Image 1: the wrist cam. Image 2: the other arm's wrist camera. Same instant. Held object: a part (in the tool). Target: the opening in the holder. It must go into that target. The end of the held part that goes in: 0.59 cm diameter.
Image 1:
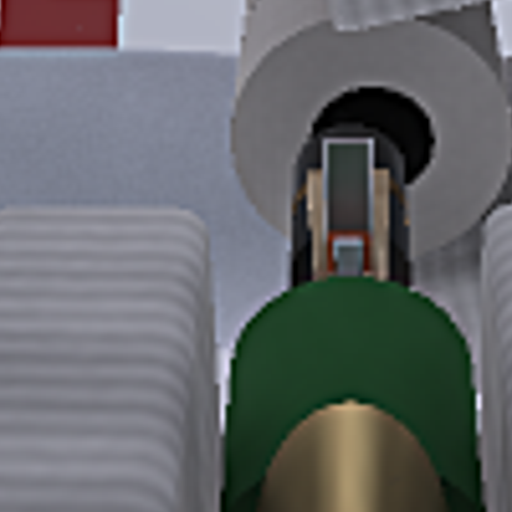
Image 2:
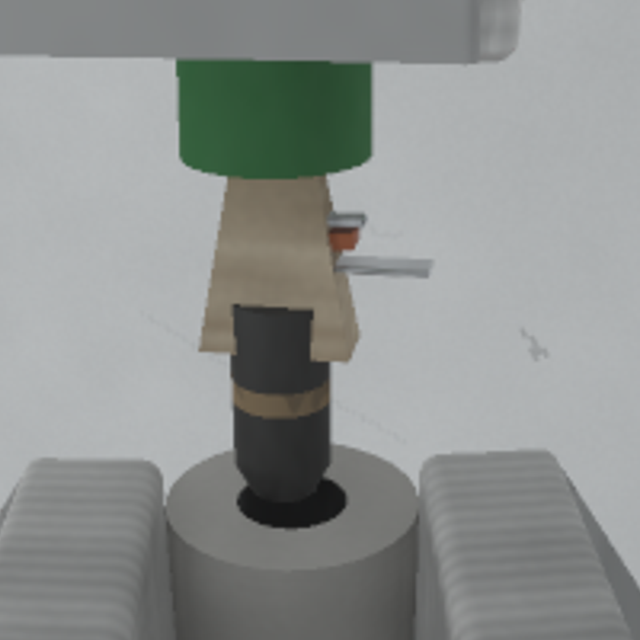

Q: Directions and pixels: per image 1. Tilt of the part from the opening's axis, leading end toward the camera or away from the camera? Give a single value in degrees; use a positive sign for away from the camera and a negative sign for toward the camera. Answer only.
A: 0
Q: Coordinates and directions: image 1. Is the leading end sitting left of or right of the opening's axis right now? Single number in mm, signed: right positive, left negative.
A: -1.2
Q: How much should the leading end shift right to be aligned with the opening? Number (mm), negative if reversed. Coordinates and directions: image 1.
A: +1.2
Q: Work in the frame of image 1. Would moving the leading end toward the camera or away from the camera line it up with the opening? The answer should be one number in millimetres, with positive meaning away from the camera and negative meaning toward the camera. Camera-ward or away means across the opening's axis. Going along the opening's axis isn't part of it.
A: -0.8
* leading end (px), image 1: (349, 156)
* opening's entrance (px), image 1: (372, 142)
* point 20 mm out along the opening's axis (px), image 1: (379, 347)
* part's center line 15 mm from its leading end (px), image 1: (350, 305)
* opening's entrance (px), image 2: (292, 499)
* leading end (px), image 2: (283, 486)
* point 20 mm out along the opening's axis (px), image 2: (285, 181)
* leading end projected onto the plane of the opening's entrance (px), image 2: (283, 488)
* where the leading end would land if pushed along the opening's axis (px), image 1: (349, 155)
